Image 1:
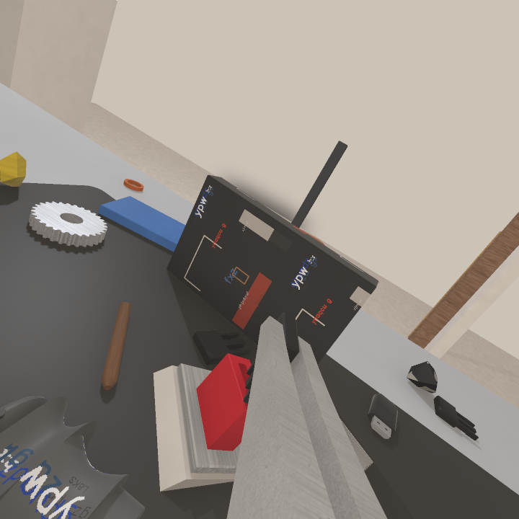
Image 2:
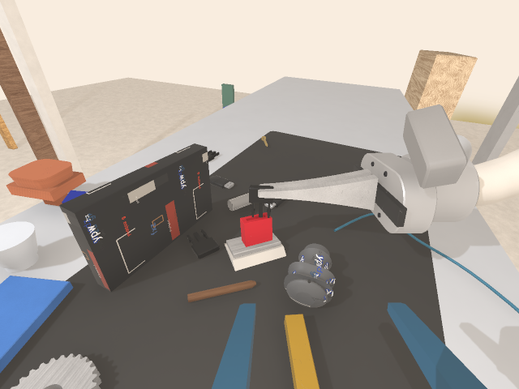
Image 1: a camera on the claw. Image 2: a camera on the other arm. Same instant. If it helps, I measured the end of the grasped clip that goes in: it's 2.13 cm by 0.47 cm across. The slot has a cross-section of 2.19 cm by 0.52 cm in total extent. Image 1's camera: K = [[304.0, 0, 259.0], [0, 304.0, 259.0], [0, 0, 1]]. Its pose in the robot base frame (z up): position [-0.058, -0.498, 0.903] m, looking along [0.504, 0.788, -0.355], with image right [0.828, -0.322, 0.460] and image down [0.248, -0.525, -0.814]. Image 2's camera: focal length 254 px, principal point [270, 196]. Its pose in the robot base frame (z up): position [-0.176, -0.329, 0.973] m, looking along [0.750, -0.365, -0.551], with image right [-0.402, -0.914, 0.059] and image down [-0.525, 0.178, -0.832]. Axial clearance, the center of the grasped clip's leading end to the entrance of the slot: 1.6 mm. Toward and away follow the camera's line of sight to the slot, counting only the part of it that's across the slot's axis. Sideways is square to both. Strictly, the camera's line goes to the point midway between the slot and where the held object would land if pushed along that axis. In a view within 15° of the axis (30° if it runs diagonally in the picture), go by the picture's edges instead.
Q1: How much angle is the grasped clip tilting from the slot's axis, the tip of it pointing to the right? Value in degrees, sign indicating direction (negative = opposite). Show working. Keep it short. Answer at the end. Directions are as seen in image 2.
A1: Tip at [260, 216]
30 mm back along its center line: [261, 192]
If it were straight, that would be at [259, 190]
The difference has a component of 1.5 px to the right
At about 0.97 px/mm, that's 1.5 / 0.97 = 1.5 mm
Its tail end leans asin(1.5 / 30) = 3° that way, so its tip points to the left
Final answer: -3
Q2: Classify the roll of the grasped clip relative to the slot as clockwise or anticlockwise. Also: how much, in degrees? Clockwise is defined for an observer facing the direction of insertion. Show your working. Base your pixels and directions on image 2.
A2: Across its tip, its midline runs from [252, 216] to [269, 216]
Matched to the slot, that would run from [252, 218] to [268, 214]
So it's rolled about 25° clockwise
Final answer: clockwise, 25 degrees
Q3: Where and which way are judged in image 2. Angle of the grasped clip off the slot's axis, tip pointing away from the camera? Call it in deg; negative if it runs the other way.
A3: 9
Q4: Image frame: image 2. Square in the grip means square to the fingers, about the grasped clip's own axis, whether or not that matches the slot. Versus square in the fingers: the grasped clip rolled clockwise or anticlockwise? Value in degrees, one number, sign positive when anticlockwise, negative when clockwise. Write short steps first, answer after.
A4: Across its tip, its midline runs from [252, 216] to [269, 216]
Square in the fingers, that would run from [252, 216] to [269, 216]
So it's rolled about 0°
Final answer: 0
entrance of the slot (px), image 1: [248, 381]
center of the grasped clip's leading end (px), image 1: [249, 387]
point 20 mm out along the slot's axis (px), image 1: [274, 353]
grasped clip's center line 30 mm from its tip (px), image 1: [282, 341]
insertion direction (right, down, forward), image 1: [-0.62, 0.75, 0.24]
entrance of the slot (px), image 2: [255, 217]
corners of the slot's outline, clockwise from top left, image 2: [245, 218], [264, 214], [266, 216], [247, 220]
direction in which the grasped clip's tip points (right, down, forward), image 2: [-0.04, 0.85, 0.52]
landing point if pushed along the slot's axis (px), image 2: [260, 217]
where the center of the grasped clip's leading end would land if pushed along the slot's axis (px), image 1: [247, 389]
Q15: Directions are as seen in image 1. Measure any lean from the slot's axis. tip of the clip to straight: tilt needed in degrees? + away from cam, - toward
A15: -7°
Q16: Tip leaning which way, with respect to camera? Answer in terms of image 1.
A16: Away from the camera.
